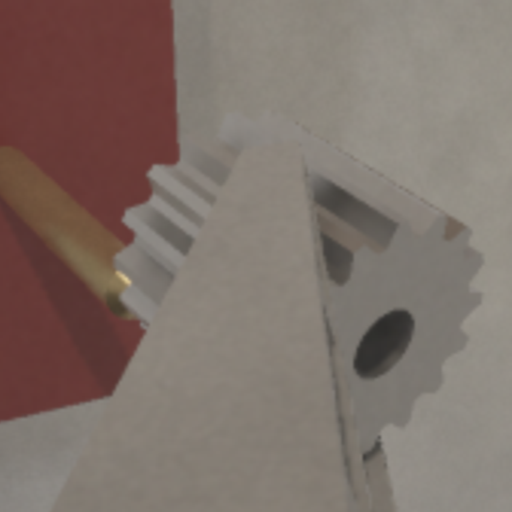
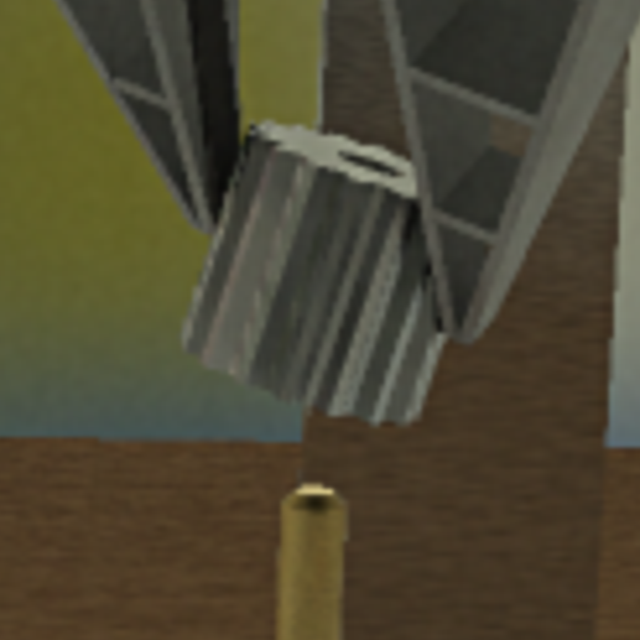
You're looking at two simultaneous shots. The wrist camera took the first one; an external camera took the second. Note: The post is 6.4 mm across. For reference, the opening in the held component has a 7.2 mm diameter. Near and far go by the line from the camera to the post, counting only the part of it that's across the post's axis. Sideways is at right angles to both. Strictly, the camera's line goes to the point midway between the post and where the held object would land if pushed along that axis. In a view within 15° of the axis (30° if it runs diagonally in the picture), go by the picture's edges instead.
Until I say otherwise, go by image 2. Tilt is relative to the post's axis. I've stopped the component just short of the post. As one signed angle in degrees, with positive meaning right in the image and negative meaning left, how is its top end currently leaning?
16°

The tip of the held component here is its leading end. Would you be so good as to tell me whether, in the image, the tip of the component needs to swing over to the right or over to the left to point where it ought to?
It needs to swing 16° over to the right.

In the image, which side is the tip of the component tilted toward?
Left

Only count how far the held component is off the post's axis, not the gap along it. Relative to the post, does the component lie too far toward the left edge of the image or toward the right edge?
It lies too far toward the left edge.

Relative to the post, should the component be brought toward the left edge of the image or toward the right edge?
It should be brought toward the right edge.

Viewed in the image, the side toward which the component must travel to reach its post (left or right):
Right

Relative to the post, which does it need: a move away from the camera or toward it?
toward

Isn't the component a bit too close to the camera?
No

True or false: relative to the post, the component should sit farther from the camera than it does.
False

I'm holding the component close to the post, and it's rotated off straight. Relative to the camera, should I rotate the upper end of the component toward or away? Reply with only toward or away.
away
